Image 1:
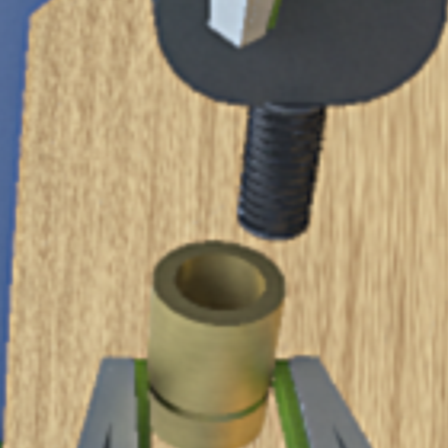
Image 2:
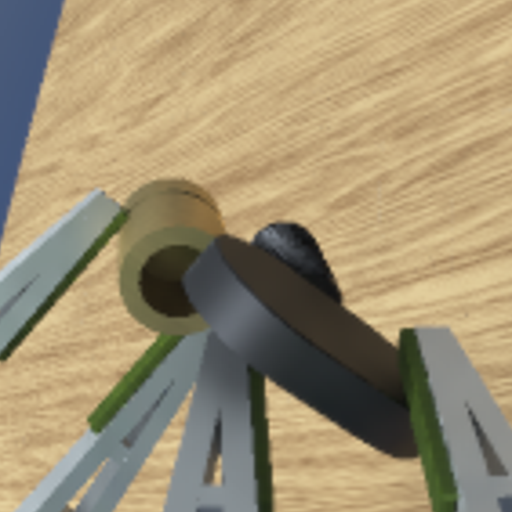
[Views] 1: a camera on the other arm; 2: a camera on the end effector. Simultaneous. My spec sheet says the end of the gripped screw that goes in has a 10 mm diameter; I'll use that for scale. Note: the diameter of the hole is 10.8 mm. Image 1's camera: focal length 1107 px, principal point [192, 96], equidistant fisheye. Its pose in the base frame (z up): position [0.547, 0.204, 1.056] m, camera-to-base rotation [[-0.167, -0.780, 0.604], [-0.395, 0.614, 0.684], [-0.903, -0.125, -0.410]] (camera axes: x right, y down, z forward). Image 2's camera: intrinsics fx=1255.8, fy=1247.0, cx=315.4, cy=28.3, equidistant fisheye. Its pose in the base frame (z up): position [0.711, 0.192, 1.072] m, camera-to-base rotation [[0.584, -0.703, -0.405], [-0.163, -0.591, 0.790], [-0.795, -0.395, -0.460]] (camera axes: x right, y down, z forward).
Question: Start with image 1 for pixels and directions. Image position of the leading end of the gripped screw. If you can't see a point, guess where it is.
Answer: [272, 220]
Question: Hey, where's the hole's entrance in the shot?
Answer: [219, 281]
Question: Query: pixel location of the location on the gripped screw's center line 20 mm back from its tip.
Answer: [290, 86]
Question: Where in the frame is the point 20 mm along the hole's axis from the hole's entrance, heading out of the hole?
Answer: [234, 141]
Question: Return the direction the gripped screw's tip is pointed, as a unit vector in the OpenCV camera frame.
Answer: [-0.07, 0.87, 0.50]
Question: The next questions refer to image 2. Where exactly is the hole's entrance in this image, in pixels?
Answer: [178, 281]
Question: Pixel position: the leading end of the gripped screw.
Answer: [282, 253]
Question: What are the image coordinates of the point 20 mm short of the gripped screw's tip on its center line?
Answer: [305, 309]
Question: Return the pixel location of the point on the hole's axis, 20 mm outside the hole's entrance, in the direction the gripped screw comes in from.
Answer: [188, 342]
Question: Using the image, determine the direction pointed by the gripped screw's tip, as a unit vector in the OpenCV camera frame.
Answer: [-0.16, -0.18, 0.97]
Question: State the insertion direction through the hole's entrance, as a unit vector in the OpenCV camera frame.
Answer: [-0.16, -0.18, 0.97]
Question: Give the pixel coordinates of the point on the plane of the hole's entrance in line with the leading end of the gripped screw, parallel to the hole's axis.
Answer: [282, 253]
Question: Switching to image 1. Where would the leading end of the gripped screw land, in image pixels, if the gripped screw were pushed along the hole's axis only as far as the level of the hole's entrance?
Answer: [272, 221]
